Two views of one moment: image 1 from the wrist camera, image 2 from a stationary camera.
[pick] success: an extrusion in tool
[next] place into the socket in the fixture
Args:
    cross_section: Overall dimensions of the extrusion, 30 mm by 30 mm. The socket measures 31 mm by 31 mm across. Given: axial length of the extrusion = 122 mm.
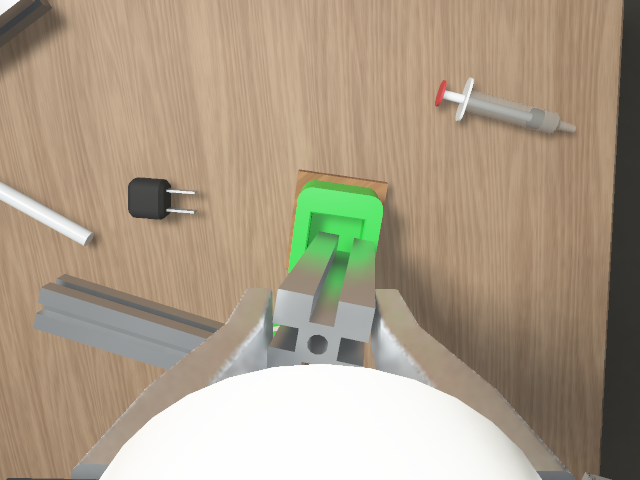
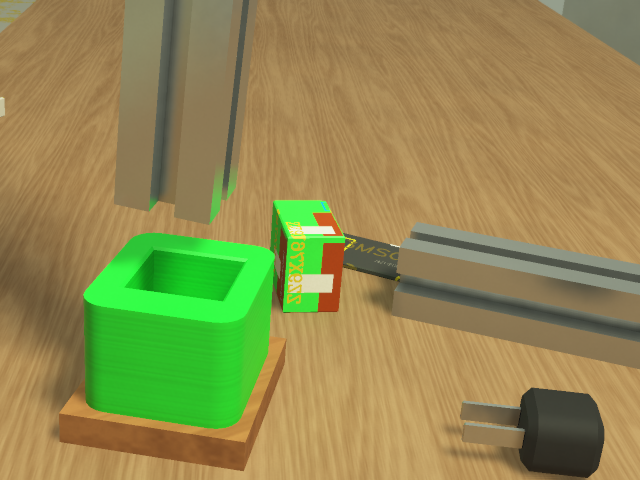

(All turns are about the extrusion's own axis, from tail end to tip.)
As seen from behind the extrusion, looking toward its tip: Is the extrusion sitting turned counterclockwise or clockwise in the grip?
clockwise

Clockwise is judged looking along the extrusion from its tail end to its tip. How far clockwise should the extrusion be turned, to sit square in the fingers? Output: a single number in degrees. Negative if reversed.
-10

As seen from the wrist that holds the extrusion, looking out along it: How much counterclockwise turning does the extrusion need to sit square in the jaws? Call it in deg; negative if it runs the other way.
10
